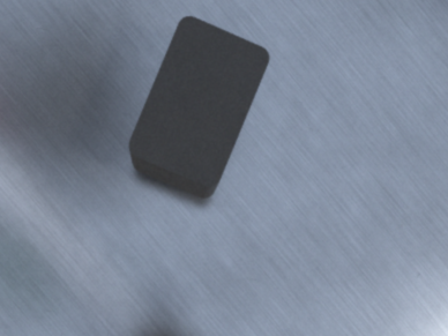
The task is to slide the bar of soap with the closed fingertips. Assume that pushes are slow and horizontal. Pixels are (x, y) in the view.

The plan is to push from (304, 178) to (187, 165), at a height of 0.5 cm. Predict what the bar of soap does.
It slides, and turns clockwise by about 30° (seen from above).
